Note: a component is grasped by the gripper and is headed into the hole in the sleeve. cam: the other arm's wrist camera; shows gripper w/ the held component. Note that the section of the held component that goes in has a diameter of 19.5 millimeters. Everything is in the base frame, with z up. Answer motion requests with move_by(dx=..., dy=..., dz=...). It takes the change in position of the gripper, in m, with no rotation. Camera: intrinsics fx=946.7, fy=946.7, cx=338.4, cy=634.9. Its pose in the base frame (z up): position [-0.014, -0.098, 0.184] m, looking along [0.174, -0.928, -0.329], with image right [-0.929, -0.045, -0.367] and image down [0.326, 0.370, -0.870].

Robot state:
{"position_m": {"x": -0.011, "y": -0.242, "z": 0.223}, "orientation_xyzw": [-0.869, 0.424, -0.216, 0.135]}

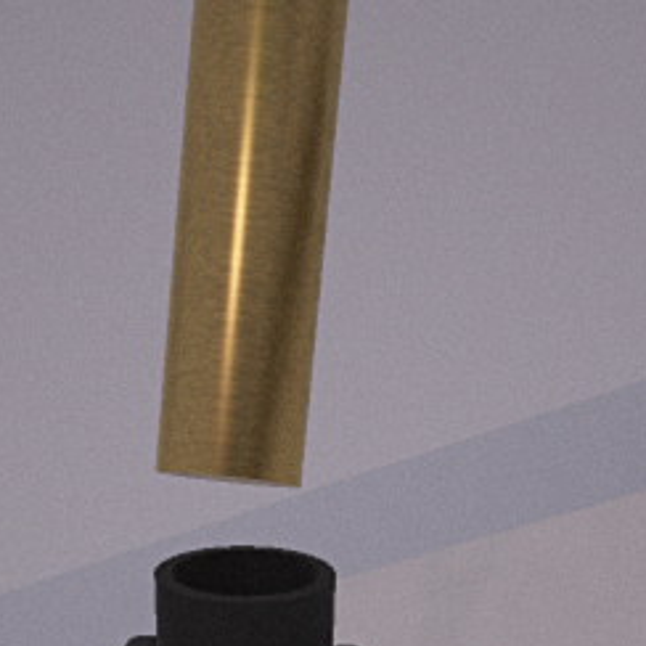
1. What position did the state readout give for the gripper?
{"x": -0.011, "y": -0.242, "z": 0.223}

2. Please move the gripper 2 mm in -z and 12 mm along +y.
move_by(dx=0.000, dy=0.012, dz=-0.002)

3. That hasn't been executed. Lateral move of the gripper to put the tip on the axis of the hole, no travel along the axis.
move_by(dx=-0.002, dy=-0.003, dz=-0.001)
